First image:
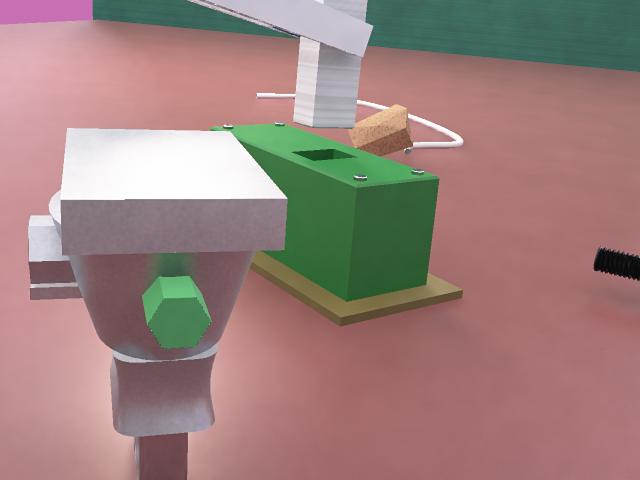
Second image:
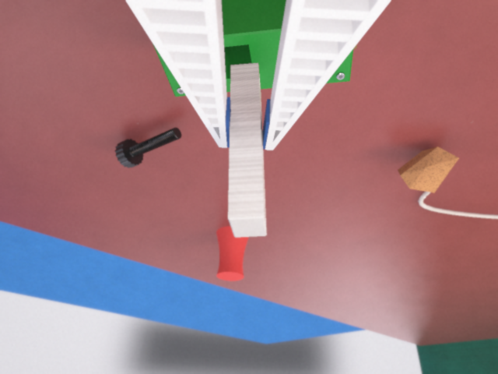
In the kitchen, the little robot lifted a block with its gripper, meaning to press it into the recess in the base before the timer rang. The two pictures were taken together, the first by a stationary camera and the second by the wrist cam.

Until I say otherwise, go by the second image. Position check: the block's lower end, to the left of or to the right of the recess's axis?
Right
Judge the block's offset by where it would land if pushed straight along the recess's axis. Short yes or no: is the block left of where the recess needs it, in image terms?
No
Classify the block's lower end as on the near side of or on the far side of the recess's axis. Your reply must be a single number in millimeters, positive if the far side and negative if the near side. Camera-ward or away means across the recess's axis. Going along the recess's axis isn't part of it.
+1.1
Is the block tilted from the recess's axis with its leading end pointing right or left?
Left
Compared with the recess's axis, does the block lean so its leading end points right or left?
Left
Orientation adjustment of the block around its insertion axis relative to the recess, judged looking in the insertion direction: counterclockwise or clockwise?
counterclockwise
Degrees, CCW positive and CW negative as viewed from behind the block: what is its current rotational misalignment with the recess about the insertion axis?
-3°
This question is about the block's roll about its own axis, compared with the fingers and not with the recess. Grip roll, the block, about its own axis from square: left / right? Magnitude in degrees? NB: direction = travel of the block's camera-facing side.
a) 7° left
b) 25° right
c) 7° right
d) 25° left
a
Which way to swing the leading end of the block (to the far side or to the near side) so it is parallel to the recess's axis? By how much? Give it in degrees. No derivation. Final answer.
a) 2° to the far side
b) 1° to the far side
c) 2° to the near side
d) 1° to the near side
a
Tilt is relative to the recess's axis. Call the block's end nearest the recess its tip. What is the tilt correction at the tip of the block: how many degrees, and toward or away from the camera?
2° away from the camera
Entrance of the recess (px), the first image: (324, 154)
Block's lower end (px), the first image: (323, 126)
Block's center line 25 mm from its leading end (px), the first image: (329, 57)
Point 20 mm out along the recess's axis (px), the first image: (328, 100)
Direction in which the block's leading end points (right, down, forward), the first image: [-0.09, 0.96, 0.25]
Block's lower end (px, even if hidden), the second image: (246, 77)
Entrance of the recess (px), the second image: (237, 62)
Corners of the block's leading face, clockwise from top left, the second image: (232, 65), (257, 63), (259, 88), (236, 90)
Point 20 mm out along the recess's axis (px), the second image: (235, 88)
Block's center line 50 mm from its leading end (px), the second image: (247, 157)
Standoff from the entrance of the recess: 9.7 mm
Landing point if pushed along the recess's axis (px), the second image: (247, 65)
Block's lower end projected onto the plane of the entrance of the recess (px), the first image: (321, 151)
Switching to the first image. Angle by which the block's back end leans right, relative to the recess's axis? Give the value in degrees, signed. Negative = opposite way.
+1
